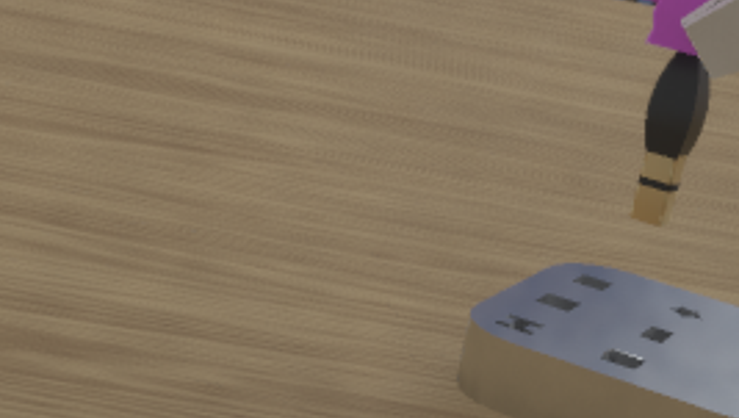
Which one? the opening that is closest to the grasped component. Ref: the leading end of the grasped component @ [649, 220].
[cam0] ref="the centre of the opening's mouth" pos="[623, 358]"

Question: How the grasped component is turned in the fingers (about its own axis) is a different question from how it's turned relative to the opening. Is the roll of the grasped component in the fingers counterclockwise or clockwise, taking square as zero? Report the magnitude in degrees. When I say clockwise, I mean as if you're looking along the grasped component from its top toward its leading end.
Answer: Hard to tell from this view: somewhere between 55° clockwise and 18° clockwise. A closer look or another angle would help.
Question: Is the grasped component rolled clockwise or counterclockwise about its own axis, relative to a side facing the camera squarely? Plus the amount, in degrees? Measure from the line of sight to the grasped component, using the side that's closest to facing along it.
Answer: Hard to tell from this view: somewhere between 24° clockwise and 14° counterclockwise. A closer look or another angle would help.
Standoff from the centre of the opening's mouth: 23.8 mm
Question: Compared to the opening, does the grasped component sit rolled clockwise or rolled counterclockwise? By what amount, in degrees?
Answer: Hard to tell from this view: somewhere between 15° clockwise and 23° counterclockwise. A closer look or another angle would help.
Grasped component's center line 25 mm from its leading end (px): [688, 67]
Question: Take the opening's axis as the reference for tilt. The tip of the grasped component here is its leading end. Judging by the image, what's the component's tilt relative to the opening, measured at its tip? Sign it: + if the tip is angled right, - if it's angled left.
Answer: -2°
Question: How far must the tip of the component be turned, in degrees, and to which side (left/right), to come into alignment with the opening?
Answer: 2 degrees, right
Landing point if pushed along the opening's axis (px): [617, 360]
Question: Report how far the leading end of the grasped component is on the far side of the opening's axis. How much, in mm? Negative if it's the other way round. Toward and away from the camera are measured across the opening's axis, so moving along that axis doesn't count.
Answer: -1.1
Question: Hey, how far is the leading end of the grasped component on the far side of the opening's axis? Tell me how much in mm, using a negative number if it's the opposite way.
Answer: -1.1
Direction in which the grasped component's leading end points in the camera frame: [-0.23, 0.96, 0.18]
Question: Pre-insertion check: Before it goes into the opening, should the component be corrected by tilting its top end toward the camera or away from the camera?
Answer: Its top end should be tilted 5° toward the camera.
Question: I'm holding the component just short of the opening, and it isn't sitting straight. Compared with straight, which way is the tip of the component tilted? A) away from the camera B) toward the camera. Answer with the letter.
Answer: B
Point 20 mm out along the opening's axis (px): [649, 243]
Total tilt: 6°
